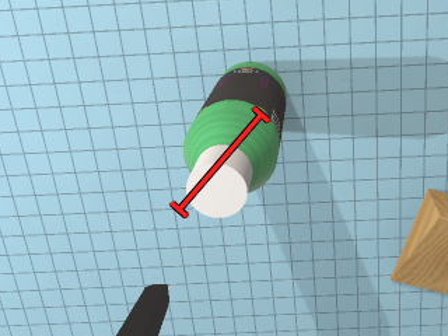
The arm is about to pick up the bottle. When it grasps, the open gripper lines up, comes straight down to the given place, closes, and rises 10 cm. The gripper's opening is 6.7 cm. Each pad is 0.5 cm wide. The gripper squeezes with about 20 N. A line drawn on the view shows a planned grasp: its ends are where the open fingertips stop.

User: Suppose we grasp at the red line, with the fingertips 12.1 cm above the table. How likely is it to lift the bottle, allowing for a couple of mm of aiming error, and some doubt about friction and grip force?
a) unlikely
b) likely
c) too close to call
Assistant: b
